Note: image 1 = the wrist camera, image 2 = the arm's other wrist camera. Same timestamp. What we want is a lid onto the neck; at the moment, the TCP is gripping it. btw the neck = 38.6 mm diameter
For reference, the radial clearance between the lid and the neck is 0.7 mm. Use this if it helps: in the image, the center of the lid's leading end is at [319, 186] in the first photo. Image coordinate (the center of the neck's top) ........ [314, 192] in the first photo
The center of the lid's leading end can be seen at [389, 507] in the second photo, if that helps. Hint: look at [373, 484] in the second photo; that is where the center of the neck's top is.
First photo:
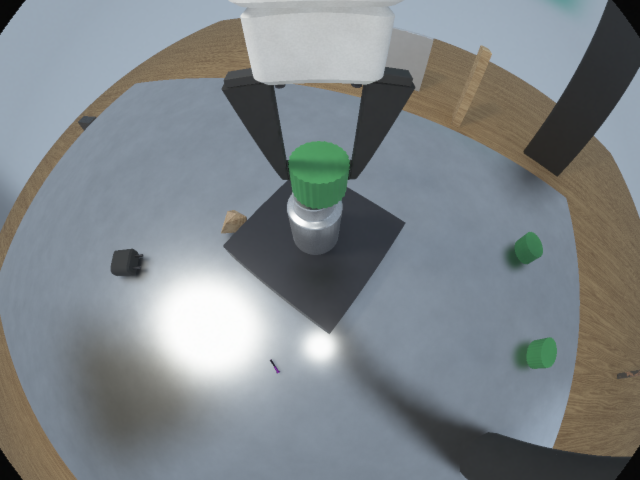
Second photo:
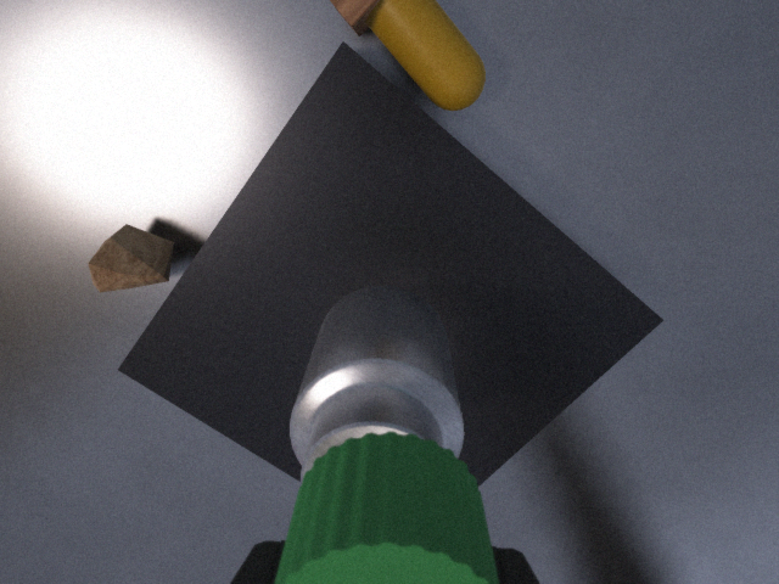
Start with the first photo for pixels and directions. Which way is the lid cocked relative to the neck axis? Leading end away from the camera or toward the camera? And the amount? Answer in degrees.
0.0°
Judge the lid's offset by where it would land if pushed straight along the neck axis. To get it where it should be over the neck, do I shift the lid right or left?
left
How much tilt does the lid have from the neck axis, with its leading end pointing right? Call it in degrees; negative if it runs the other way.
0.0
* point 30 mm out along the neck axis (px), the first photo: [313, 168]
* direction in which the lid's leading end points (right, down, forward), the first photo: [0.01, 0.43, 0.90]
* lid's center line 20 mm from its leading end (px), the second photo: [387, 580]
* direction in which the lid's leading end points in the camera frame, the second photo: [0.01, -0.37, 0.93]
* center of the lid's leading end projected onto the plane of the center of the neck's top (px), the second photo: [390, 484]
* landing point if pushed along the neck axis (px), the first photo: [319, 192]
